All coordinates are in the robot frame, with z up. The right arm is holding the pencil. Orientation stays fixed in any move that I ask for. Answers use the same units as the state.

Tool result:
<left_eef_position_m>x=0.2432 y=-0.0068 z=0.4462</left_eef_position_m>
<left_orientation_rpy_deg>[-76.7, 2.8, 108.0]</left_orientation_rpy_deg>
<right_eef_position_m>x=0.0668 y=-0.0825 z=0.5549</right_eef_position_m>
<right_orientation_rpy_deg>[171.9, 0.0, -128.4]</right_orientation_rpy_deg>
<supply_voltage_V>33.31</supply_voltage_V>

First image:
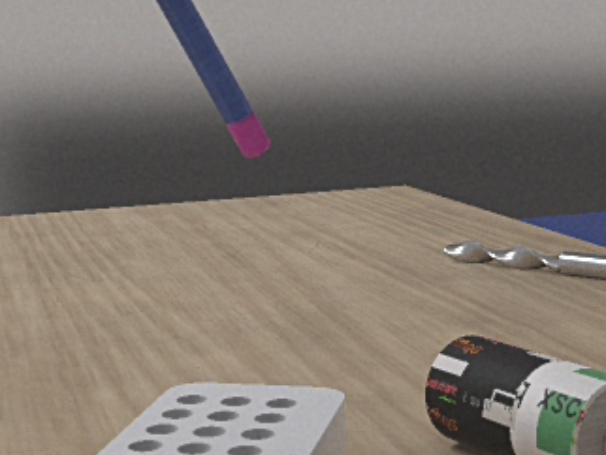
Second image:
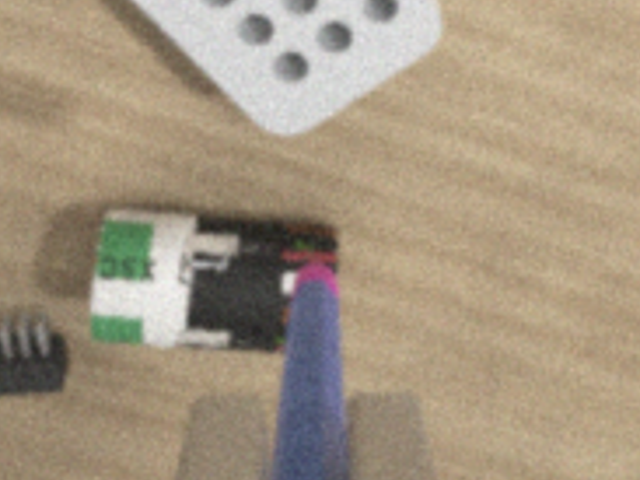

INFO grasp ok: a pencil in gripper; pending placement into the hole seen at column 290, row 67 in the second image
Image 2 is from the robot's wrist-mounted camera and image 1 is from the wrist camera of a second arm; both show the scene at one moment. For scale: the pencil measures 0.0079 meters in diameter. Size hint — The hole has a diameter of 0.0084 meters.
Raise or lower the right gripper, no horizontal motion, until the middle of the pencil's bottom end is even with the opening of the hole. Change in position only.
x=0.0000 y=0.0000 z=-0.0674
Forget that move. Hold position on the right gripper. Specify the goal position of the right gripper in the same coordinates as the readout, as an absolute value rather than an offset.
x=0.0668 y=-0.0825 z=0.5549
